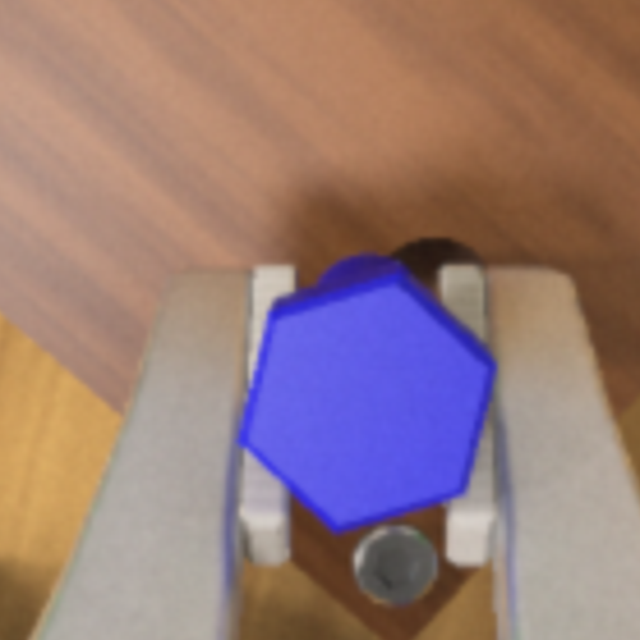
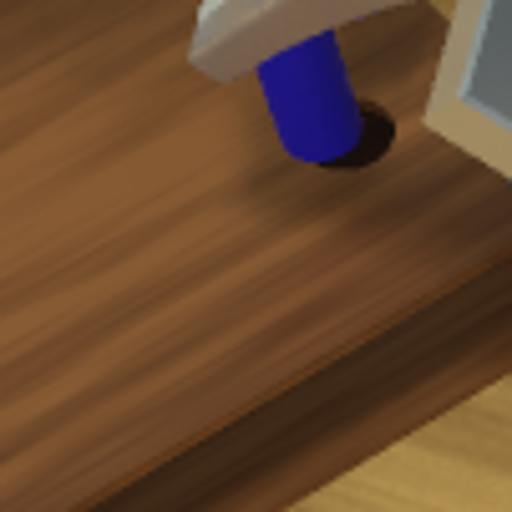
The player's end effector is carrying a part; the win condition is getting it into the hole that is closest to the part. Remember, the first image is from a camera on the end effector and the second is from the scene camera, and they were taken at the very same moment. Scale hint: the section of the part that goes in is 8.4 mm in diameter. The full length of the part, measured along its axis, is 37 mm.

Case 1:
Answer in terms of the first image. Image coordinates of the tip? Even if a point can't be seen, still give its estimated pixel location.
(367, 311)
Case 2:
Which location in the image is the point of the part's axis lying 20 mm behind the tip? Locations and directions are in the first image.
(367, 352)
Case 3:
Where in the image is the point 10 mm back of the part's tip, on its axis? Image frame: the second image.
(299, 63)
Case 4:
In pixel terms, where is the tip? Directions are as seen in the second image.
(321, 129)
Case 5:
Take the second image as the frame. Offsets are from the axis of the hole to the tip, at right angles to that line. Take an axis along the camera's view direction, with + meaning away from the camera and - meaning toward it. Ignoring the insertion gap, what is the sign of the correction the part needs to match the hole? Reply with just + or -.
+
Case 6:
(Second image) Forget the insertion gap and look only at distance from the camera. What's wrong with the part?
Too close to the camera.
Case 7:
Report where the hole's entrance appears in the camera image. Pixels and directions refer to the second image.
(347, 134)
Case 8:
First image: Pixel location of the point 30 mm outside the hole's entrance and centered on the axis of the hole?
(477, 381)
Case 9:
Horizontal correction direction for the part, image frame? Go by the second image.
right
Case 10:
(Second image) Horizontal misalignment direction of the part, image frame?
left
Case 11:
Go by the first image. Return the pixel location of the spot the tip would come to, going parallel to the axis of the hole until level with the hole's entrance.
(364, 297)
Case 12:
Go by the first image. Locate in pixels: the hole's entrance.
(434, 300)
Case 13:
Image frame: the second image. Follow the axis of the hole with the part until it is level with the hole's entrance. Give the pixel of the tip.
(332, 173)
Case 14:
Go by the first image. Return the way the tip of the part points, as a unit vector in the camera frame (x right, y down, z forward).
[0.00, -0.05, 1.00]
